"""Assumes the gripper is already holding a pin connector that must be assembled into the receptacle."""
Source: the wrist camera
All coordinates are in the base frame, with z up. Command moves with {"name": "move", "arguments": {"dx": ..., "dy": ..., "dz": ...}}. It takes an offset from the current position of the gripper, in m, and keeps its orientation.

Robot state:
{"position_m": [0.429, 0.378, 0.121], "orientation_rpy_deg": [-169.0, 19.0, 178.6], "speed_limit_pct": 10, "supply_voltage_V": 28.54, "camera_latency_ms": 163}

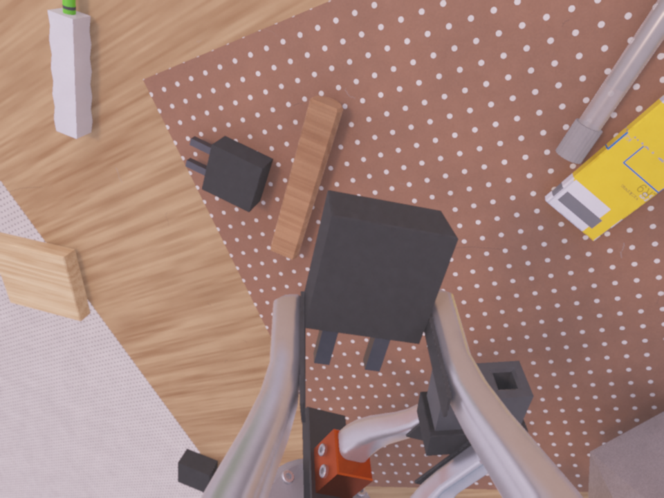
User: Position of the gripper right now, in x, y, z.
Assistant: [0.429, 0.378, 0.121]
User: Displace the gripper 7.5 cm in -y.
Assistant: {"name": "move", "arguments": {"dx": 0.000, "dy": -0.075, "dz": 0.000}}
